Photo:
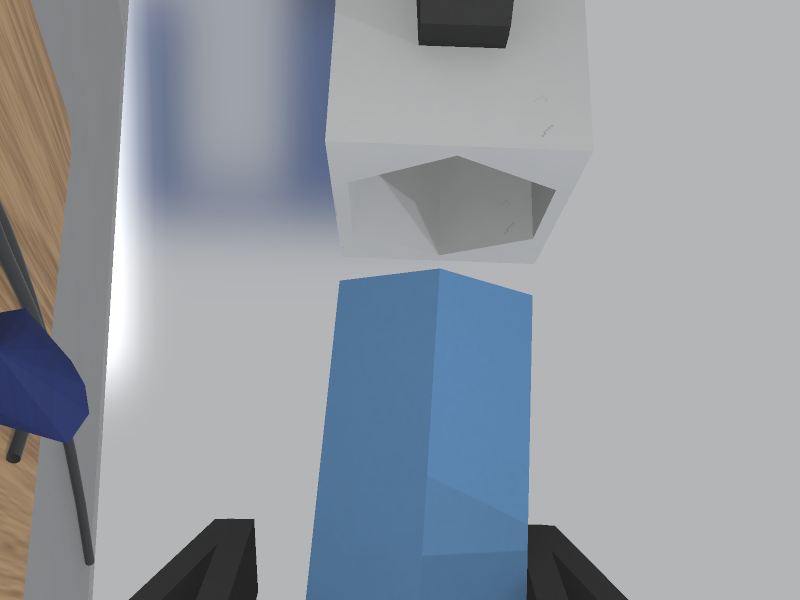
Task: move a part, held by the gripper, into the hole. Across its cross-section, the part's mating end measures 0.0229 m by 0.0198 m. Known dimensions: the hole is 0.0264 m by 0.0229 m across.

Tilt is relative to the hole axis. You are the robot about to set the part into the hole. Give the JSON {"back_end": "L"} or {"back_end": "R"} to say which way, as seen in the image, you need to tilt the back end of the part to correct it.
{"back_end": "R"}
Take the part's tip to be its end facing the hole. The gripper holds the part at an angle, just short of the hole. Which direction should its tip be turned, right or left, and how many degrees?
Left, 2.4 degrees
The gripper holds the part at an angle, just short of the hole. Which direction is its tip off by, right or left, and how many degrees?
Right, 2.4 degrees
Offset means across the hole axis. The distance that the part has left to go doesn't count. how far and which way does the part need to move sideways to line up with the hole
1.5 mm right
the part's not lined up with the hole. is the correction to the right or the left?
to the right
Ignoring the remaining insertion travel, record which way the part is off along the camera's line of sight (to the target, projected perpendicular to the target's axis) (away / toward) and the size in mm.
Toward, 2.4 mm
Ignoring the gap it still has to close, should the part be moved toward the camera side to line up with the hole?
No
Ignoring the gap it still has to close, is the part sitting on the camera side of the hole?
Yes
